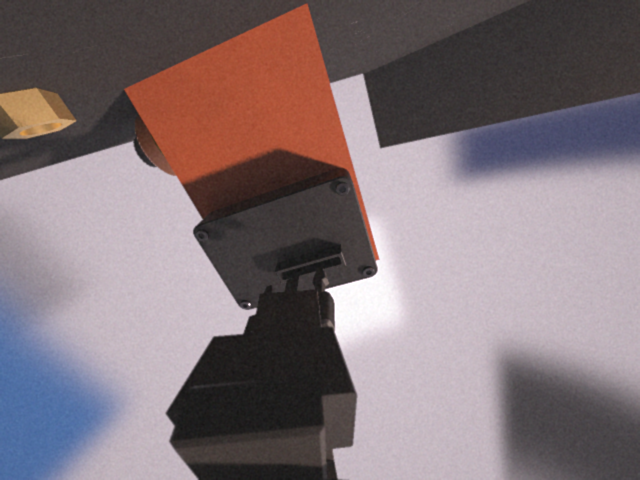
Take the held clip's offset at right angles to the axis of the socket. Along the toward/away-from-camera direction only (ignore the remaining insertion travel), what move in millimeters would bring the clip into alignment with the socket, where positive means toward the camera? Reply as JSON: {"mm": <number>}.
{"mm": -2.6}
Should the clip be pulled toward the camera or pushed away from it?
pushed
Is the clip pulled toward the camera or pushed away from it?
pulled
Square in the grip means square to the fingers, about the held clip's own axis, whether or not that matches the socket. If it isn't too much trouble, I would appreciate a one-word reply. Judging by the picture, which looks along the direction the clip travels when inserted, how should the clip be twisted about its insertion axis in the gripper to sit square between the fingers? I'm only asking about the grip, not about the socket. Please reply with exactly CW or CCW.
CW
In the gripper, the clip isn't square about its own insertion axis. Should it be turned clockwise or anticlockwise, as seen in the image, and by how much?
clockwise, 23°
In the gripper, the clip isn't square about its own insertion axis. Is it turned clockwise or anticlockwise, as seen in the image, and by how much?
anticlockwise, 23°
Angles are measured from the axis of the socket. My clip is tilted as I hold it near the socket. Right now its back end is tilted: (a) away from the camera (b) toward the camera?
a
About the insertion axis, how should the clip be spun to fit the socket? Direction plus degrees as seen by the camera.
CW 6°
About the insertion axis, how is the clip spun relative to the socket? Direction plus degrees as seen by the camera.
CCW 6°
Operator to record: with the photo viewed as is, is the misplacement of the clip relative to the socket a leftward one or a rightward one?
Leftward
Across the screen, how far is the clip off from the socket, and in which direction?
6.2 mm to the left
